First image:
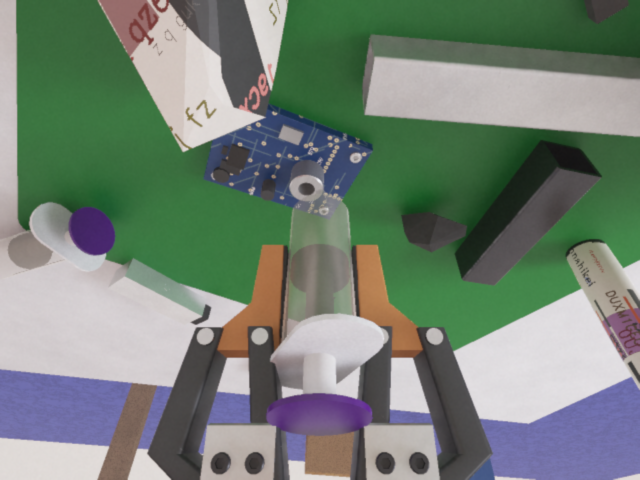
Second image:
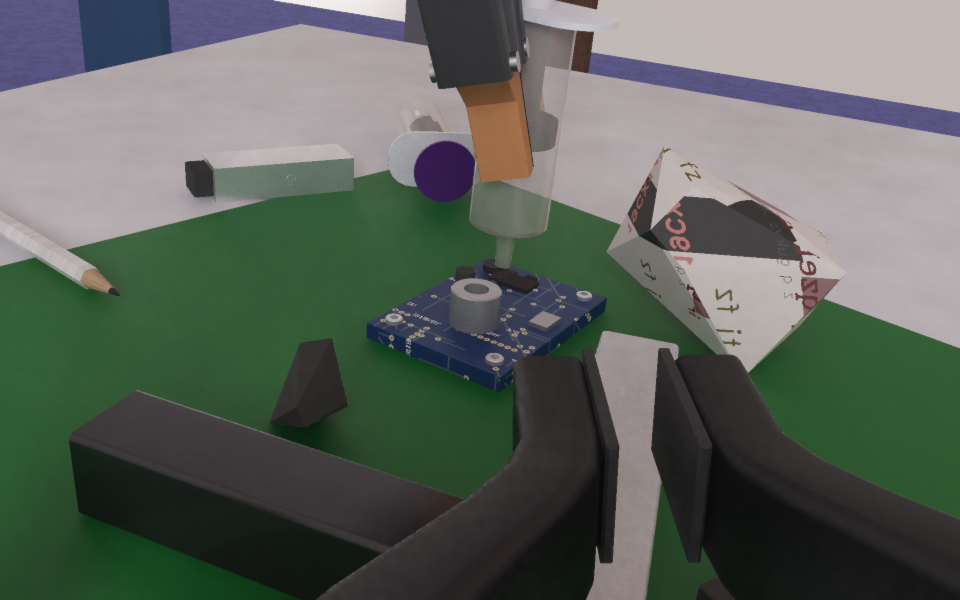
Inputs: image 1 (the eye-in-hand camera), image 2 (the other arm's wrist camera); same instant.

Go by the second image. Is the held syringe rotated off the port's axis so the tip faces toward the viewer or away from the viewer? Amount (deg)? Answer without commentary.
away, 1°

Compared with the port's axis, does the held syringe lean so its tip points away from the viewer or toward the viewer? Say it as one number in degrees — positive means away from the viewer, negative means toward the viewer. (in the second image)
+1

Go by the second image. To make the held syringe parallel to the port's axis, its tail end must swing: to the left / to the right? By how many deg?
left, 1°

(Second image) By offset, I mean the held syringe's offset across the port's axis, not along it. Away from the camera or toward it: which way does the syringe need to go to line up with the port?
away

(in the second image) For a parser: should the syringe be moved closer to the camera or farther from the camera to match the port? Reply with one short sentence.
It should be moved farther from the camera.

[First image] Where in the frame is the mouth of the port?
(306, 189)

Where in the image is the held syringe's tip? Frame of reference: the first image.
(320, 193)

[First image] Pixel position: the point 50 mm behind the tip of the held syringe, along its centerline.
(319, 300)

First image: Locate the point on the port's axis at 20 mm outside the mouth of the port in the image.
(304, 222)

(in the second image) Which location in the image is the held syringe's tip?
(502, 265)

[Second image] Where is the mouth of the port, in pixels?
(476, 288)

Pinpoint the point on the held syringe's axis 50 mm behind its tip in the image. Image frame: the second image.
(525, 84)

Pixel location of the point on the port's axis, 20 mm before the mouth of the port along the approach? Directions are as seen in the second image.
(482, 223)

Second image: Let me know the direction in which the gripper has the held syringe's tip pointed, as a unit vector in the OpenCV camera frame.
[-0.10, 0.88, 0.46]

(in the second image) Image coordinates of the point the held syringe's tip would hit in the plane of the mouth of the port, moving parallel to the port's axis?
(498, 302)

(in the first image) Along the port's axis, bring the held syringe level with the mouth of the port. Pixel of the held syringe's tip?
(321, 175)
